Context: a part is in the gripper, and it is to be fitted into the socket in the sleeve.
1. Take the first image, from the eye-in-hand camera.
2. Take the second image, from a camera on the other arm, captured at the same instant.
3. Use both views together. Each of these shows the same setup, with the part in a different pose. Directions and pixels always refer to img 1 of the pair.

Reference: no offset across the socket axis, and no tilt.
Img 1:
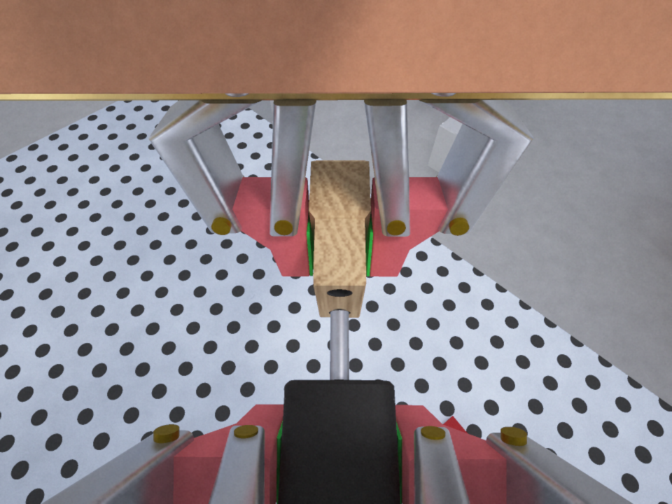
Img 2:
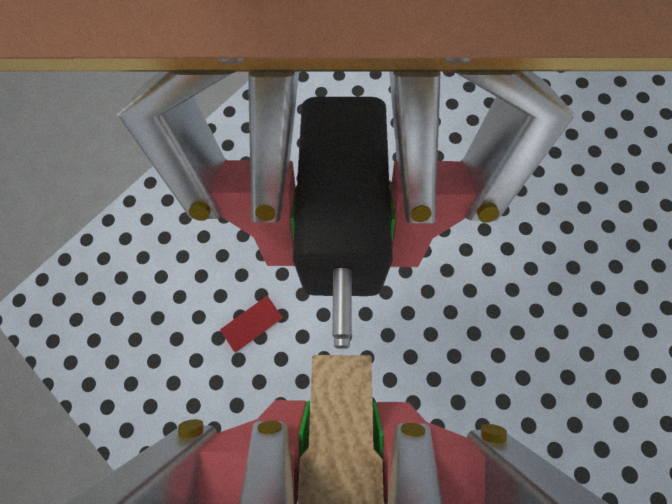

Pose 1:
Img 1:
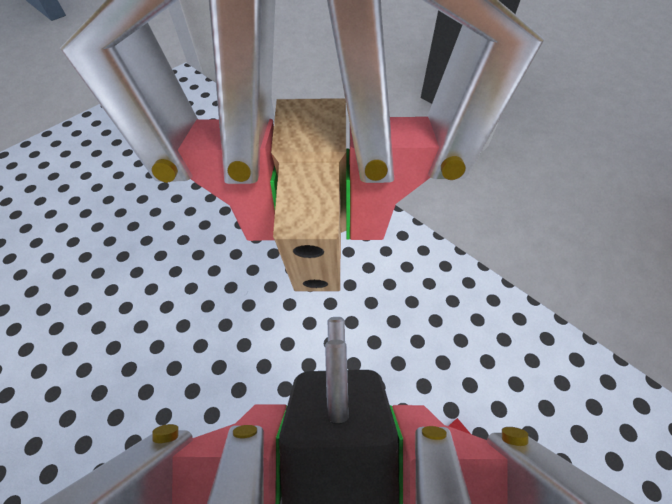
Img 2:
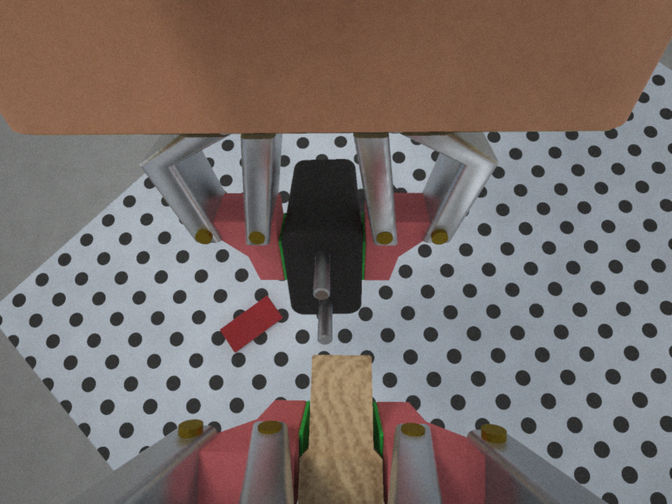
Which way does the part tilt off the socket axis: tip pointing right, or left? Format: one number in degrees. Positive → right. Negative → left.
-3.0

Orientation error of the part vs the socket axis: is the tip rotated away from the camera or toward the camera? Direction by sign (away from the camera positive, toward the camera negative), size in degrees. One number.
-29.3

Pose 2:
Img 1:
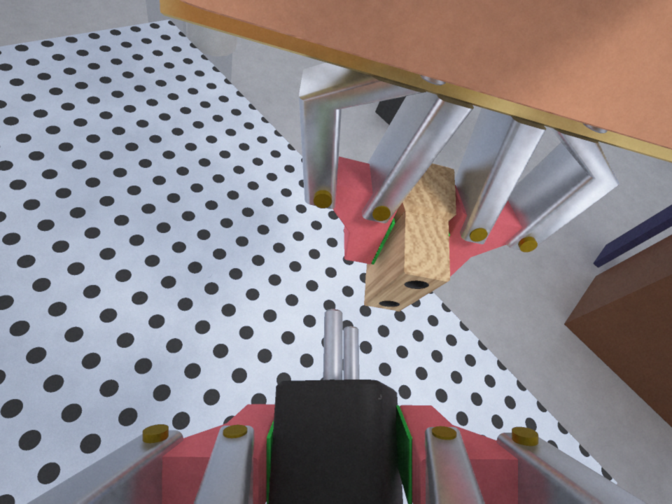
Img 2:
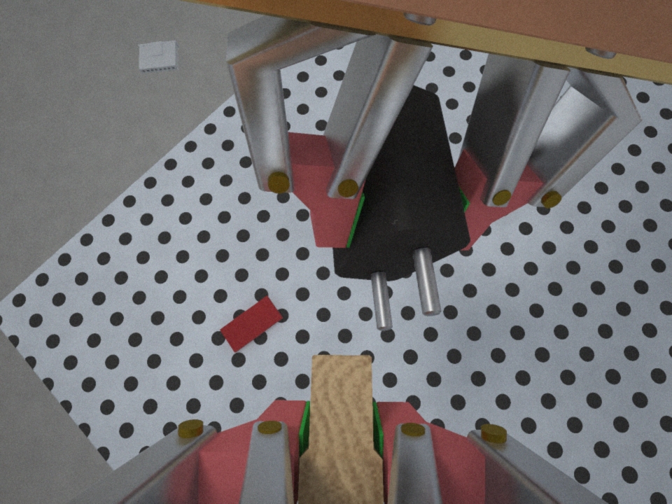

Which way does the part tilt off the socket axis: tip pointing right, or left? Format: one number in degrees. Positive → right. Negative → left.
-5.1

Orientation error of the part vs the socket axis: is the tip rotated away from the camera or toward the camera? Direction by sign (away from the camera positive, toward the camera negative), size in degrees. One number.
-1.4

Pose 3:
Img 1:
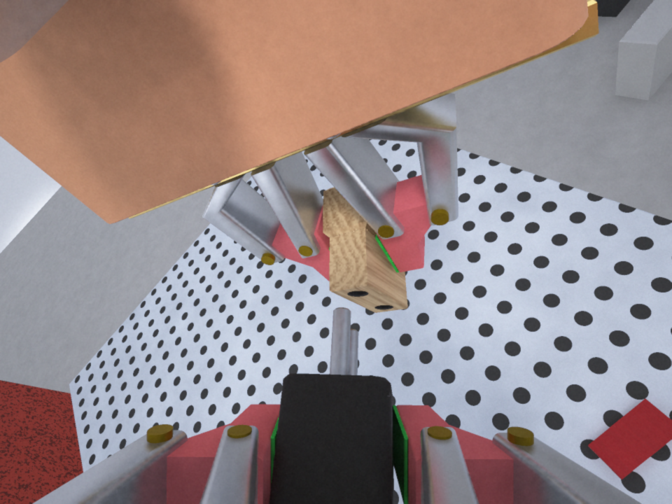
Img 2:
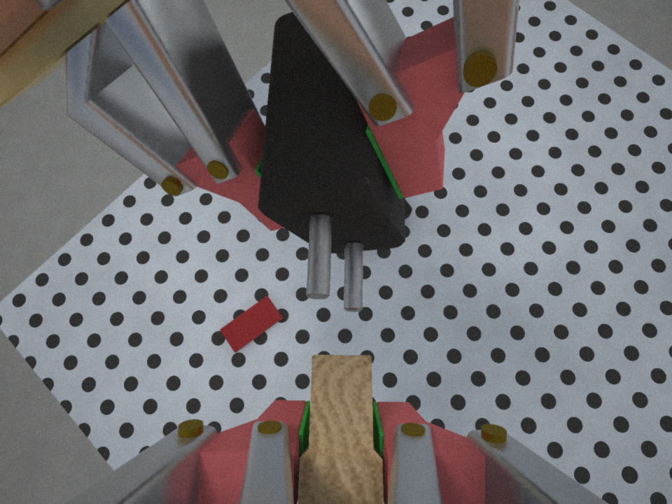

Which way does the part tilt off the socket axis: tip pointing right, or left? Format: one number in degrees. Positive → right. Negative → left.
3.1

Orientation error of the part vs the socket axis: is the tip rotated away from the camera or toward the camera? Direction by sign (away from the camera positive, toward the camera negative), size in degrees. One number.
4.2

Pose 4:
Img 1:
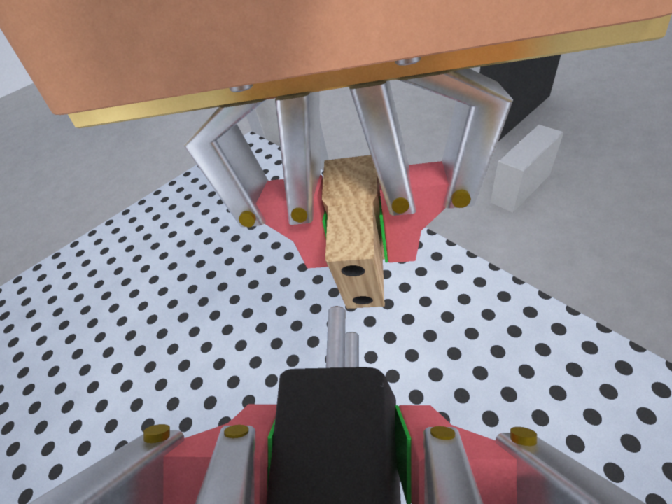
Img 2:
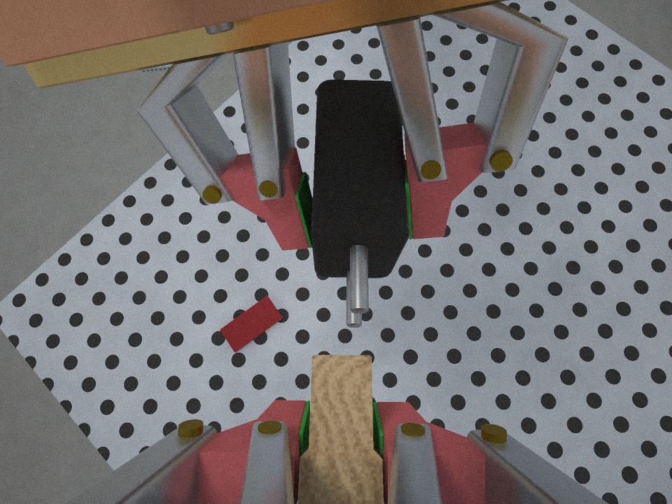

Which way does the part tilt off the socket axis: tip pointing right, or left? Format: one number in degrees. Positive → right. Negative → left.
0.0

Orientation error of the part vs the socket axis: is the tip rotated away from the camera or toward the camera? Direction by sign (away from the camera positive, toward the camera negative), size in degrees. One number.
0.0

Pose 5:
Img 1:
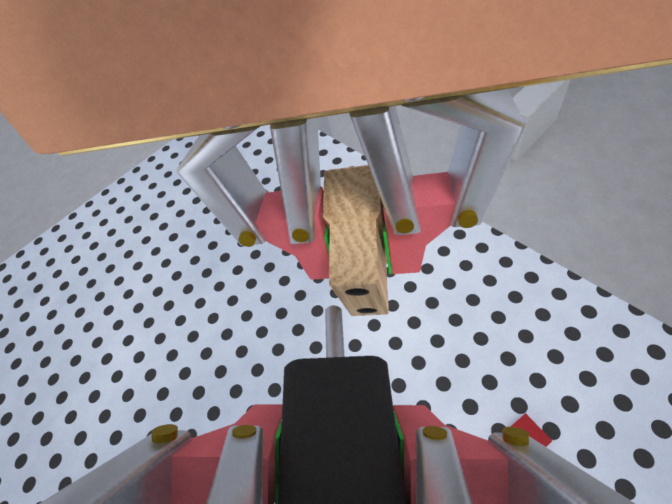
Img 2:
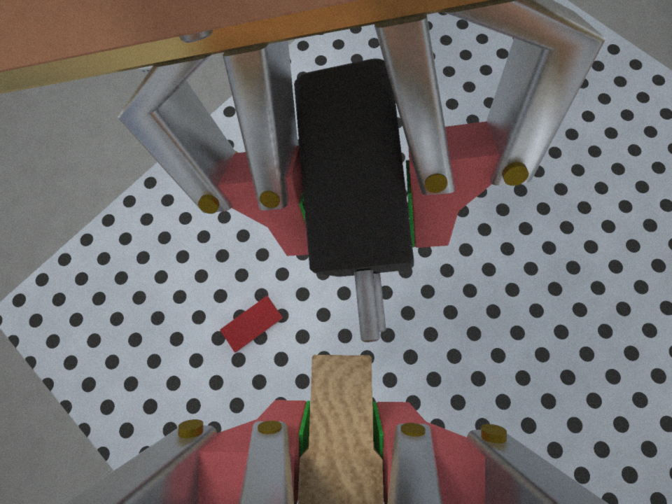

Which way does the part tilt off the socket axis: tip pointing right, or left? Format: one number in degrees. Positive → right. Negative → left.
-3.2

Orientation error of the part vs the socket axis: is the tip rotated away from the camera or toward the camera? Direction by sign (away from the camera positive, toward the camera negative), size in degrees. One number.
15.4
